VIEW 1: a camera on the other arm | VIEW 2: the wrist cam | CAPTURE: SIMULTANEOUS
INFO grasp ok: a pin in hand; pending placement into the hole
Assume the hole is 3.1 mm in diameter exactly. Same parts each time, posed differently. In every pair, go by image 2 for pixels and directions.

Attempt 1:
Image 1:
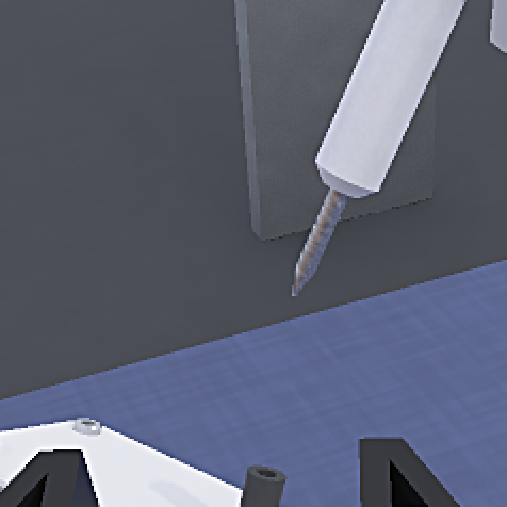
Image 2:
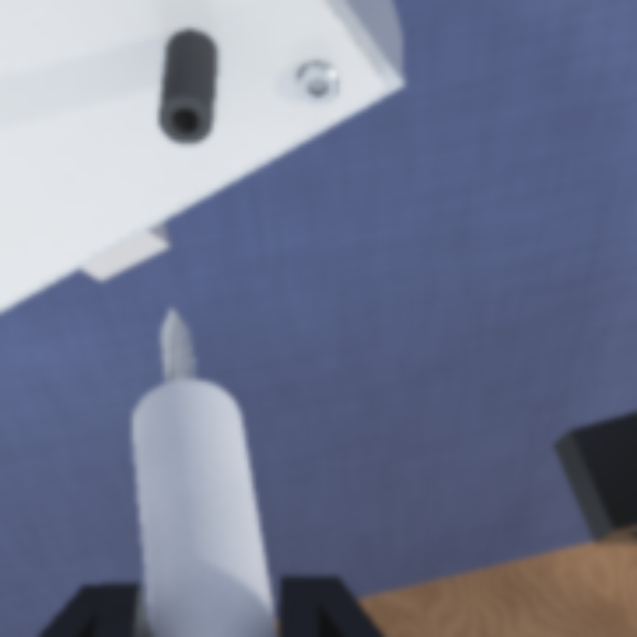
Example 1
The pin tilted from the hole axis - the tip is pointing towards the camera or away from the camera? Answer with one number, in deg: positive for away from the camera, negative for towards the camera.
9

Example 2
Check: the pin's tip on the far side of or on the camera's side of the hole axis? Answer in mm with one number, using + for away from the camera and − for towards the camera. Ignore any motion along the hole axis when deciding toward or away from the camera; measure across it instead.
2.2

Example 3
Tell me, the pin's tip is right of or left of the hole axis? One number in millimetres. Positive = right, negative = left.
0.5
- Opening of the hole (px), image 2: (185, 121)
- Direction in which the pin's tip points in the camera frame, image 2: [-0.16, -0.69, 0.70]

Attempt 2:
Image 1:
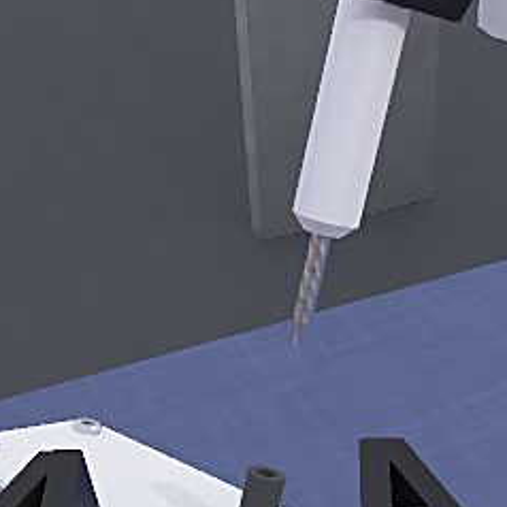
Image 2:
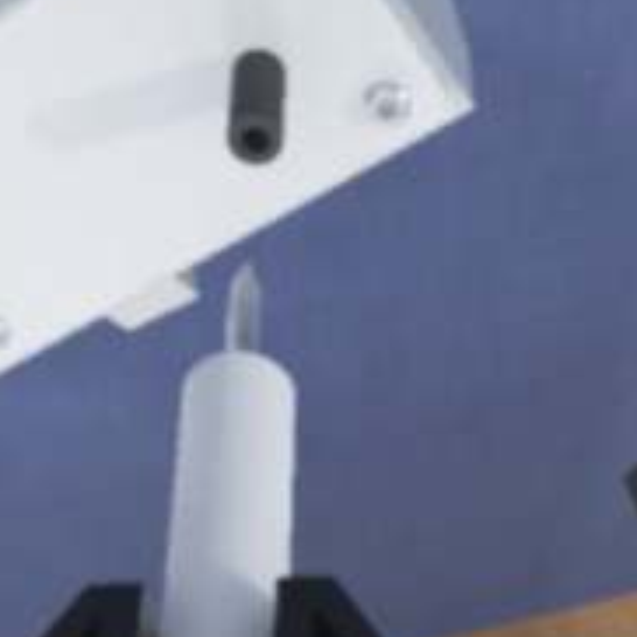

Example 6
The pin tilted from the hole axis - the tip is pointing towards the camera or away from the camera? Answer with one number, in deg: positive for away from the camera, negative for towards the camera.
0

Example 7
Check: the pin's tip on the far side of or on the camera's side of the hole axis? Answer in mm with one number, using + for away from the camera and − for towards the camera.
0.0

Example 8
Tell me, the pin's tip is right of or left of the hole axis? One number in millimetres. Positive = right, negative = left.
0.0
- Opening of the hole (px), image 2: (255, 140)
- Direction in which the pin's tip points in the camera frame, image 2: [-0.02, -0.77, 0.64]

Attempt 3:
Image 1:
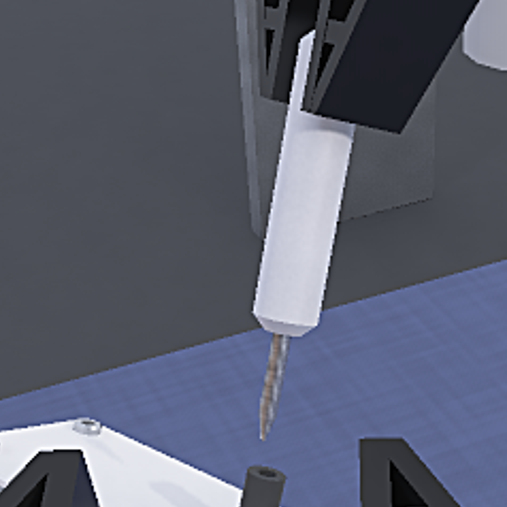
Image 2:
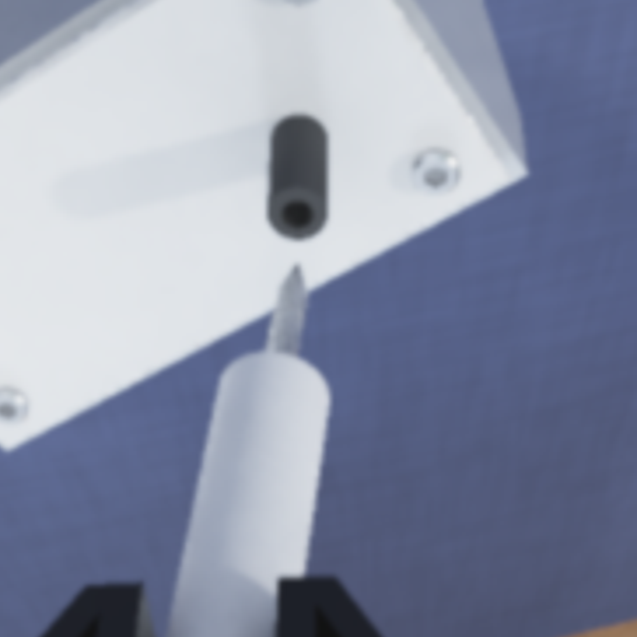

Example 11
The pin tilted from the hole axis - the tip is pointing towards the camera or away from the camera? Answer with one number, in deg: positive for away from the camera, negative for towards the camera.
-1

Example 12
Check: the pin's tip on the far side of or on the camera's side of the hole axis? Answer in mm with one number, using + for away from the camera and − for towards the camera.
1.8

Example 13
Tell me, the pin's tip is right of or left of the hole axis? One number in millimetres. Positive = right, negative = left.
0.2
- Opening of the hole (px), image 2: (297, 214)
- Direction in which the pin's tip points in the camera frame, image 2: [0.08, -0.77, 0.63]
